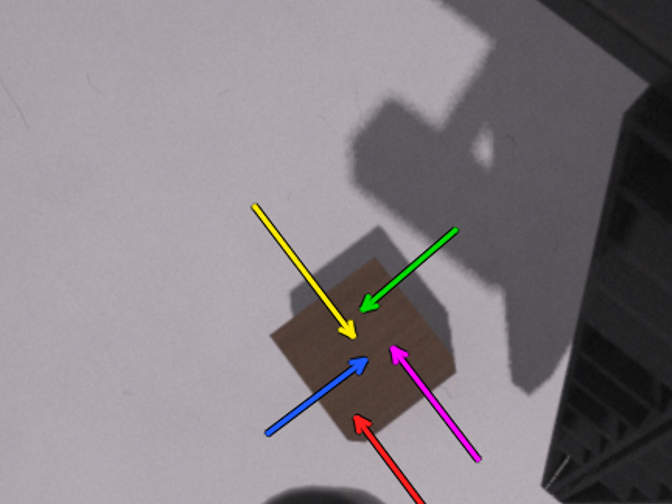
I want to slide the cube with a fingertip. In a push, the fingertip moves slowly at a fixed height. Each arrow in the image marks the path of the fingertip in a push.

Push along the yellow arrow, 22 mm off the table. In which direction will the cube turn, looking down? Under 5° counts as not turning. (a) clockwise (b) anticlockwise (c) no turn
c

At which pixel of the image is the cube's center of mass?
(370, 355)

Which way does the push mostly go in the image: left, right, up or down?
down
